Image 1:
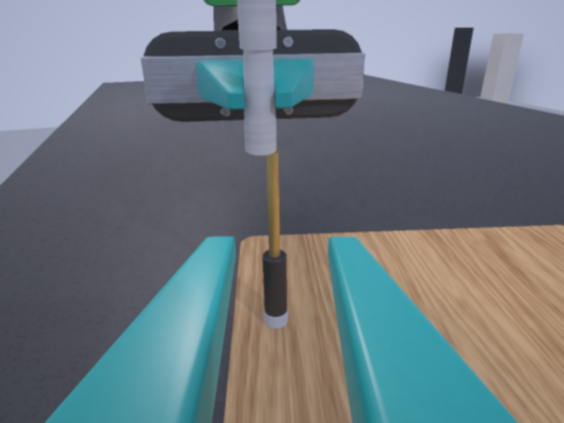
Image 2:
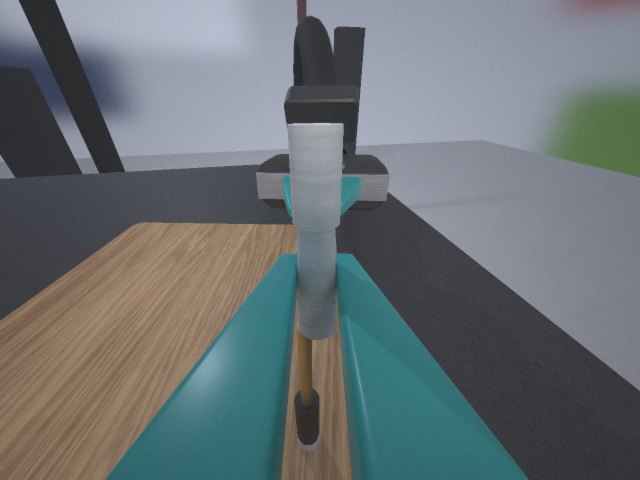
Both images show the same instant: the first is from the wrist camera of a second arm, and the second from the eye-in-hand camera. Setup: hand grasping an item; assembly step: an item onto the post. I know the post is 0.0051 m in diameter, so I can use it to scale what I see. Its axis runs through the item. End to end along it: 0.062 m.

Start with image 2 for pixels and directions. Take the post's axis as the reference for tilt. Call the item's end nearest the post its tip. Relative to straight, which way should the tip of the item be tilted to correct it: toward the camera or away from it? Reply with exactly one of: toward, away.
away
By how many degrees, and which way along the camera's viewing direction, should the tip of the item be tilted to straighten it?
5° away from the camera
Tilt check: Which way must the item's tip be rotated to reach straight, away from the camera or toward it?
The tip must be rotated 5° away from the camera.
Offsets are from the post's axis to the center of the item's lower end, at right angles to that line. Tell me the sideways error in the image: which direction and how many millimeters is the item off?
Right, 4 mm
